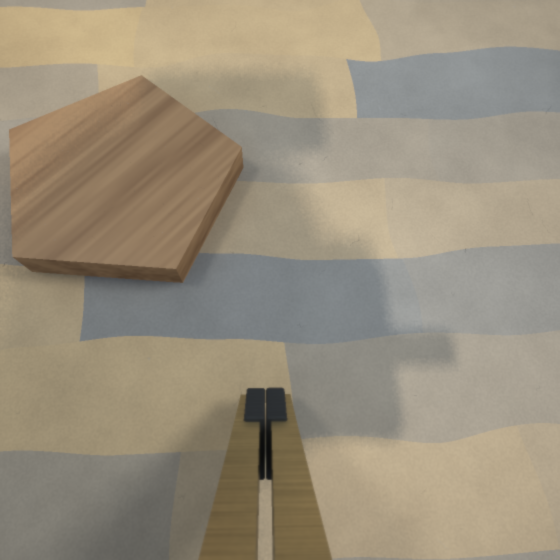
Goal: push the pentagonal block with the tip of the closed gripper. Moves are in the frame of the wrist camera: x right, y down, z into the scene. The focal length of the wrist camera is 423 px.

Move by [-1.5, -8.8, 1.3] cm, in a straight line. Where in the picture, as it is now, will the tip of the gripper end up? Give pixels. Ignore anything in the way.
[221, 134]

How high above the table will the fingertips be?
2.6 cm

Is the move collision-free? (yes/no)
yes
